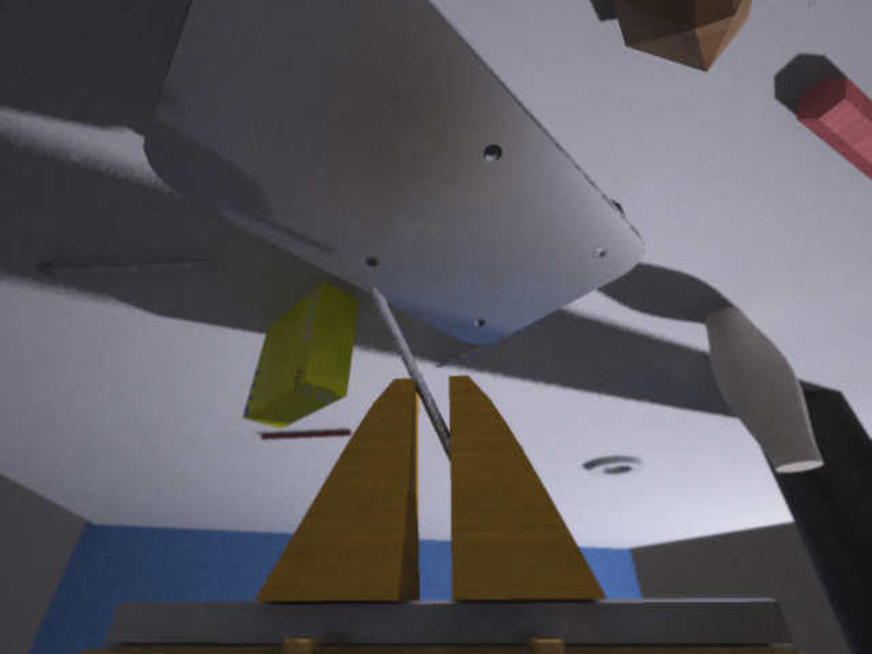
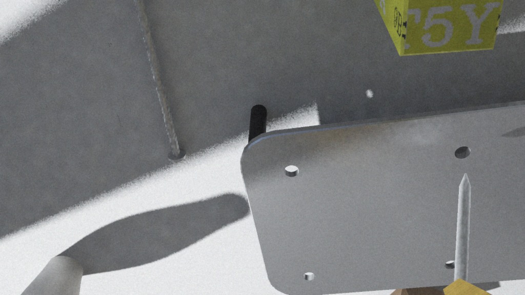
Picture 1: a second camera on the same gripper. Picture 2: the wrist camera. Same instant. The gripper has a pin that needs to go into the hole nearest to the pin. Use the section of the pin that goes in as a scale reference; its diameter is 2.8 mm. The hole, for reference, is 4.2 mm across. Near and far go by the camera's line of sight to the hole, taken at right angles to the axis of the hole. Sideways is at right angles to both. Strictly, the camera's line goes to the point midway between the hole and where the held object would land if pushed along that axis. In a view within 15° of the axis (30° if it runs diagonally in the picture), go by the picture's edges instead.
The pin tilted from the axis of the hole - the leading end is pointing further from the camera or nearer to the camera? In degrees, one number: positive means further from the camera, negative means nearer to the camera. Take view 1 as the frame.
+6
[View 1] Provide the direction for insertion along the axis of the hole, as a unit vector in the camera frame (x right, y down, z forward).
[0.00, -0.82, 0.57]
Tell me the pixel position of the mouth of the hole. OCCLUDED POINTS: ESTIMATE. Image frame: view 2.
(462, 152)
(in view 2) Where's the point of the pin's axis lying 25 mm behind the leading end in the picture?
(461, 264)
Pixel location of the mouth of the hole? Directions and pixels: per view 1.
(372, 261)
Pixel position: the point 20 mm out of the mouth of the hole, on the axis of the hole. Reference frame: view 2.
(488, 203)
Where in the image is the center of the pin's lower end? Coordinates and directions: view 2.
(465, 173)
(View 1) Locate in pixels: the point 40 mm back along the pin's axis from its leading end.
(431, 407)
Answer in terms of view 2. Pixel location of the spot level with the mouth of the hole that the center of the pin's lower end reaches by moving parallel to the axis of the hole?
(455, 152)
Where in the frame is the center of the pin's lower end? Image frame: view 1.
(374, 288)
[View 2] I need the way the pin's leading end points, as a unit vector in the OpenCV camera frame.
[0.27, -0.80, 0.54]
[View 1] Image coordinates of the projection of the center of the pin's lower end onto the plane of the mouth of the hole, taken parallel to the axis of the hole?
(376, 265)
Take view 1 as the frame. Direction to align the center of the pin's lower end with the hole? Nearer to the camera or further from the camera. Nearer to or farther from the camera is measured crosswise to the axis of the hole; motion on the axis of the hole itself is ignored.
nearer
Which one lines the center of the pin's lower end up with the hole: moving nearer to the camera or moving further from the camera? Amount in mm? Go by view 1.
nearer, 1 mm
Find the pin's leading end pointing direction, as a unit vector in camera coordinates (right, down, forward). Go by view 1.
[-0.41, -0.74, 0.53]
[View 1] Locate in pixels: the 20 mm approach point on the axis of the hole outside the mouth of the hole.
(365, 316)
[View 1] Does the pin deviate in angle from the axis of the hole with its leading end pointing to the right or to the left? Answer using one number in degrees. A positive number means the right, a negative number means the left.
-23
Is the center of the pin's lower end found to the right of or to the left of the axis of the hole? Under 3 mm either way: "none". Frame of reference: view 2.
none
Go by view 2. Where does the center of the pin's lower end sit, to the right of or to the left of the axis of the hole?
left
